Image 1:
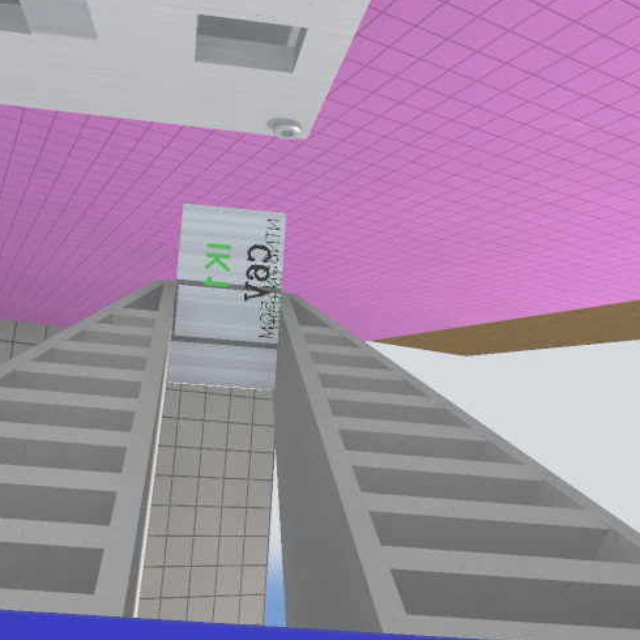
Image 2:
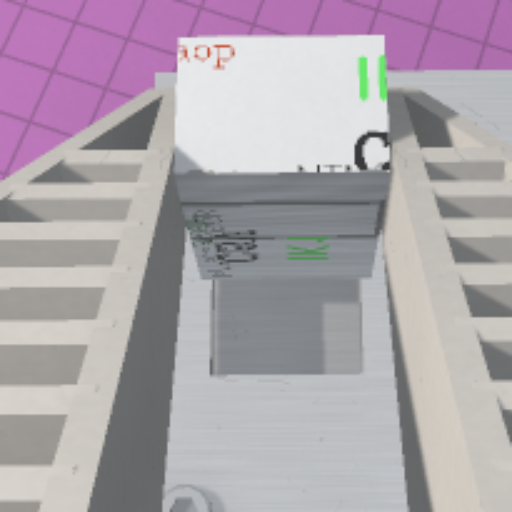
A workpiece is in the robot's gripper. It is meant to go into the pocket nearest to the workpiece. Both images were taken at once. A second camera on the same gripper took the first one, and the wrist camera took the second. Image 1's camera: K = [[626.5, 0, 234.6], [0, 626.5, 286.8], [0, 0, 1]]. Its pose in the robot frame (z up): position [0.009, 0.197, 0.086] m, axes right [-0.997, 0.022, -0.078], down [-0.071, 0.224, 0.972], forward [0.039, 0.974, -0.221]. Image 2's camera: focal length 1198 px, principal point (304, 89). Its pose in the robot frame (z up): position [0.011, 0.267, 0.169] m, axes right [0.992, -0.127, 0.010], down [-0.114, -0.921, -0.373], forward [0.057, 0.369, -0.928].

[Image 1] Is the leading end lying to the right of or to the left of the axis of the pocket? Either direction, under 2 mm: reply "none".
none
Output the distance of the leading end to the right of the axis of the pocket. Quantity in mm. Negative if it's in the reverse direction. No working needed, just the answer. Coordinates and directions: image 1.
-0.3
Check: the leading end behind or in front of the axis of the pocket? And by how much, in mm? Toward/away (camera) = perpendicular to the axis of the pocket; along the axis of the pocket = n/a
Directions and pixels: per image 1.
Behind, 3.7 mm
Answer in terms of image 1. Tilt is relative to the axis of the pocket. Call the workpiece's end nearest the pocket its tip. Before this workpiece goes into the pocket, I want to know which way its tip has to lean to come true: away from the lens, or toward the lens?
Away from the lens
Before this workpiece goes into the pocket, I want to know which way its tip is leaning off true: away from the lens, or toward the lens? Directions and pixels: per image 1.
Toward the lens
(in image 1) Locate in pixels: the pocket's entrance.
(248, 45)
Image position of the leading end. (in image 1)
(232, 218)
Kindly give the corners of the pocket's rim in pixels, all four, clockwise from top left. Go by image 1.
(196, 13), (308, 28), (292, 73), (194, 61)
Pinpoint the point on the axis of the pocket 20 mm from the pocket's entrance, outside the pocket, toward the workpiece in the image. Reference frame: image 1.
(239, 148)
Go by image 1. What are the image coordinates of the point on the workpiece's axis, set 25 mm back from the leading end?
(220, 362)
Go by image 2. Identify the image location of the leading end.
(286, 221)
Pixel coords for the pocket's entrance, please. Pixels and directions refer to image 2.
(286, 317)
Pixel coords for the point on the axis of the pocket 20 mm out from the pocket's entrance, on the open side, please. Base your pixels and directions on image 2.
(285, 282)
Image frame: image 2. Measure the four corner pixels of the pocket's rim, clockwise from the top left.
(212, 263), (360, 262), (363, 373), (210, 375)
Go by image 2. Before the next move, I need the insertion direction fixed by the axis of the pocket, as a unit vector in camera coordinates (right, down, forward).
[-0.01, 0.37, 0.93]
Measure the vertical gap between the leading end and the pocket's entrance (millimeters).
31.4 mm
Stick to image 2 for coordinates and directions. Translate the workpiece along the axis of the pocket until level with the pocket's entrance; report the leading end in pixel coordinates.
(287, 288)
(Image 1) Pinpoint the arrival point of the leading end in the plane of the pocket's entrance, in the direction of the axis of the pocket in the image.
(245, 57)
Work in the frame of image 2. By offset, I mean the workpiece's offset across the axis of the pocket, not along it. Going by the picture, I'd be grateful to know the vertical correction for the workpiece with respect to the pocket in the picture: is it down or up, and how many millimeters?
Down, 3.7 mm
